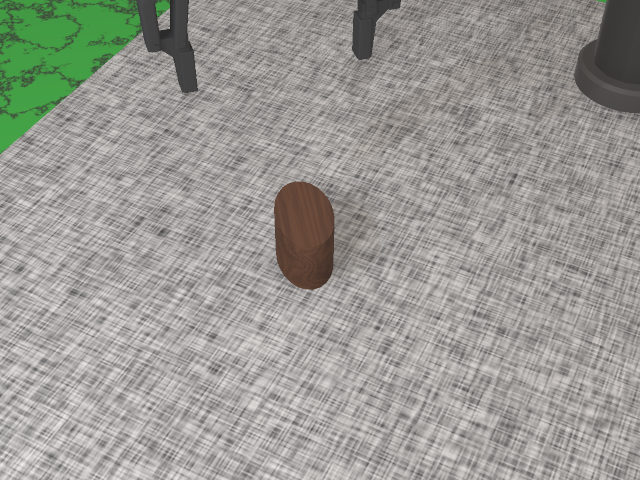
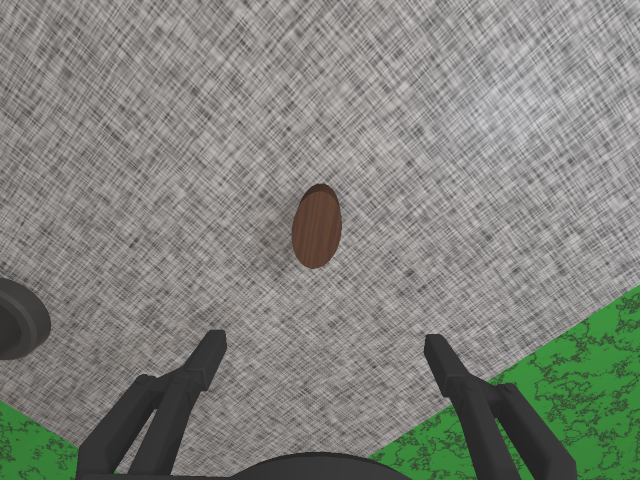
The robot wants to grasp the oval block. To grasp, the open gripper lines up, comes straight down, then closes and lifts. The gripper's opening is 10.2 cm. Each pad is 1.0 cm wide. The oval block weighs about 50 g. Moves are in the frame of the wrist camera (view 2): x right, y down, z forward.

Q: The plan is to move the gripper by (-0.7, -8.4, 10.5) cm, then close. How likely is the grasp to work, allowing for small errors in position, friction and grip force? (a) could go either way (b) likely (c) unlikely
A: b
